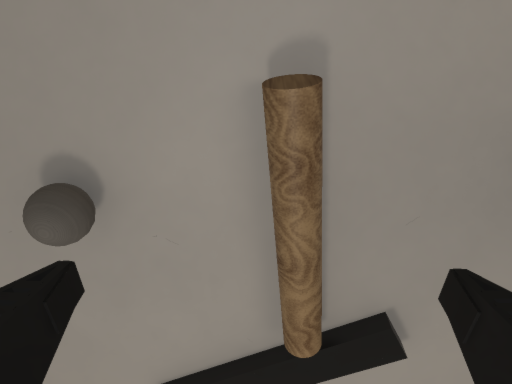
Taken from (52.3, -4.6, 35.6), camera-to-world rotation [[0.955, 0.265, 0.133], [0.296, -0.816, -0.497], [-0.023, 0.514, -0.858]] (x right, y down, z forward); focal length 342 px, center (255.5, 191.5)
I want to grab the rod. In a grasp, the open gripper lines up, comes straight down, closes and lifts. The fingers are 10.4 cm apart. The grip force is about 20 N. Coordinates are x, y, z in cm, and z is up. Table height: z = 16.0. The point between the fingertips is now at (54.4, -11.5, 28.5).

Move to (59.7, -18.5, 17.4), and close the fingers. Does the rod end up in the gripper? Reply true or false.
true
